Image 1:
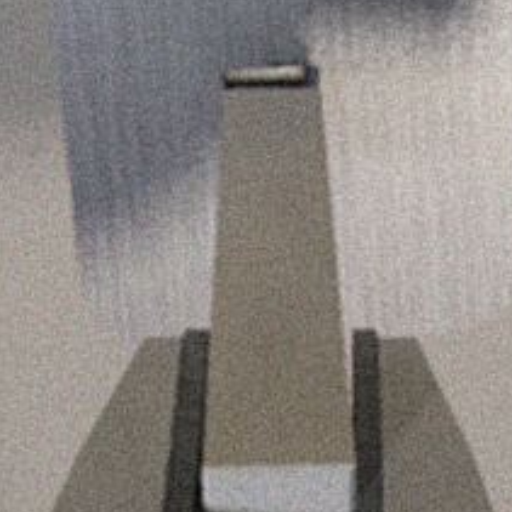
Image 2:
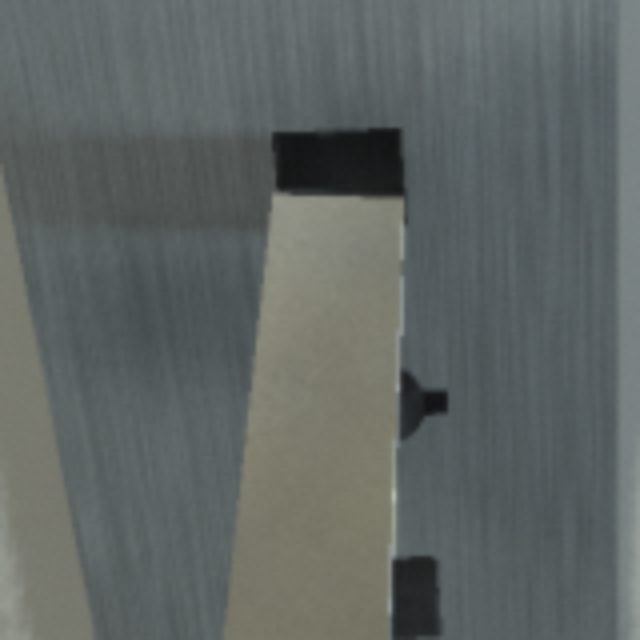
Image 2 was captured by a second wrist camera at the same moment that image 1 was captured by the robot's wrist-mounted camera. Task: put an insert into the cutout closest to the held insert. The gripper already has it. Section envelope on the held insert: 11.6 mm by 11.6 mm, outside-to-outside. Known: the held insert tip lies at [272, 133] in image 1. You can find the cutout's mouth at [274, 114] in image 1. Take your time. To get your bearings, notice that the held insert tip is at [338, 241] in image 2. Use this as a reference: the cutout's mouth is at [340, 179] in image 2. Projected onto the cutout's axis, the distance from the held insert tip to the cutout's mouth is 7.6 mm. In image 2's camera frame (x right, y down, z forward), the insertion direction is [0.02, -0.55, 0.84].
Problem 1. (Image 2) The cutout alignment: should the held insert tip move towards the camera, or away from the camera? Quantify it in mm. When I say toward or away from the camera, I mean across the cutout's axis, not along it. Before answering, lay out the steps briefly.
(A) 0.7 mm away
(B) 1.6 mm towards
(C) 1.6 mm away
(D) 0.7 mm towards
Image 2: tip at [338, 241], cutout at [340, 179]
Image 1: tip at [272, 133], cutout at [274, 114]
Let g be the gap along the axis, d the offset away from image 2's camera, and s the offset to the right in image 2
s ≈ 0.1 mm
In image 2 it looks 5.5 mm out along the axis: 0.66 g + 0.75 d = 5.5
In image 1 it looks 2.3 mm out along the axis: 0.39 g - 0.92 d + 0.01 s = 2.3
Solving: g = 7.5 mm, d = 0.7 mm
Answer: D

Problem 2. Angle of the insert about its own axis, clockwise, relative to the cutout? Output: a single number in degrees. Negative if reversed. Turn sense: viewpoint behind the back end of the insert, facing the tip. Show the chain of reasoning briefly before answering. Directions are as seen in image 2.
Across its tip, its midline runs from [279, 239] to [398, 243]
Matched to the cutout, that would run from [280, 242] to [398, 240]
So it's rolled about 4° clockwise
Answer: 4
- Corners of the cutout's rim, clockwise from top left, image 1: [222, 71], [319, 64], [325, 156], [229, 162]
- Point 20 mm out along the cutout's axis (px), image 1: [271, 185]
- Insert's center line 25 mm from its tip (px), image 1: [274, 231]
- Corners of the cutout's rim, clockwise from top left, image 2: [270, 132], [400, 127], [407, 225], [281, 230]
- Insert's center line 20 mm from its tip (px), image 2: [327, 406]
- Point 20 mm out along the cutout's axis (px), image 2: [334, 334]
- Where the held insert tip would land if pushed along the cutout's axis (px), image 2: [341, 186]
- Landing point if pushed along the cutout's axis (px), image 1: [273, 108]
